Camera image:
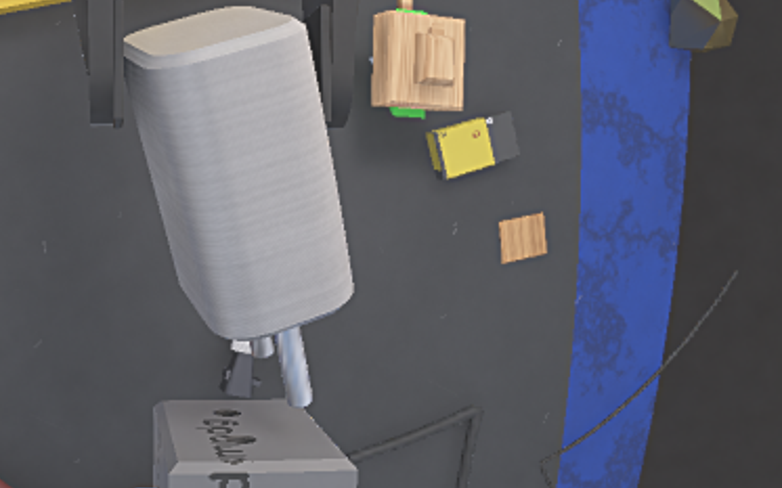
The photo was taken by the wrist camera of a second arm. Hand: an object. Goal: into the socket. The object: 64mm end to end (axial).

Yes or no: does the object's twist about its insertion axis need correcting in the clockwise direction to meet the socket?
Yes
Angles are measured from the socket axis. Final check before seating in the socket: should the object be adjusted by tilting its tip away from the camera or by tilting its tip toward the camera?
It should be adjusted by tilting its tip 22° toward the camera.
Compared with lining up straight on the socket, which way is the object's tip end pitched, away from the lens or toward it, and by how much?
Away from the lens, 22°
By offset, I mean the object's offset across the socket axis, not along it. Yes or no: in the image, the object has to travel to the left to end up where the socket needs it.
Yes
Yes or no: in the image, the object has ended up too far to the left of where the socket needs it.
No
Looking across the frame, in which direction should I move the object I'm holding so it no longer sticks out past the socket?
To the left.
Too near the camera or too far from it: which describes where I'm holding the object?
Too near the camera.
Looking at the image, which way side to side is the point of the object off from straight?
Right
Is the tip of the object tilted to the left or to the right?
The tip is tilted to the right.
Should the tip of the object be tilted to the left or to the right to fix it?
The tip should be tilted to the left.
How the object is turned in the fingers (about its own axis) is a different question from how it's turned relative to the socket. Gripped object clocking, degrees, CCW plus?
+11°
